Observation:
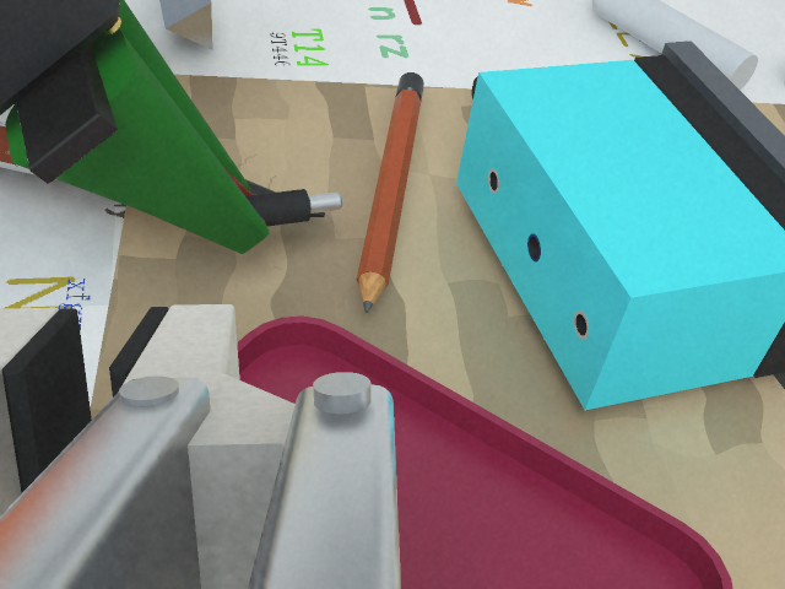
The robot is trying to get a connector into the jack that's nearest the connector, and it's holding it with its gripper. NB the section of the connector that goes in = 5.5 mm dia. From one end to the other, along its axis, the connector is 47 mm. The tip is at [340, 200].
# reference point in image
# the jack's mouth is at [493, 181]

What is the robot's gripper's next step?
Move the connector 2.9 mm towards the camera. Then slide it straight in.
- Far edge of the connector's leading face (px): [339, 200]
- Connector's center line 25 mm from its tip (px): [261, 210]
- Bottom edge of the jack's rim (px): [494, 190]
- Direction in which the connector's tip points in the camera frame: [0.94, -0.15, 0.29]
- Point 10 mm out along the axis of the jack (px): [465, 184]
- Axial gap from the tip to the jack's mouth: 50.6 mm
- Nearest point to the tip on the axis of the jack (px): [343, 199]
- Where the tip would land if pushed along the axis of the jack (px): [490, 182]
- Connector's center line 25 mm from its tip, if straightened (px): [261, 210]
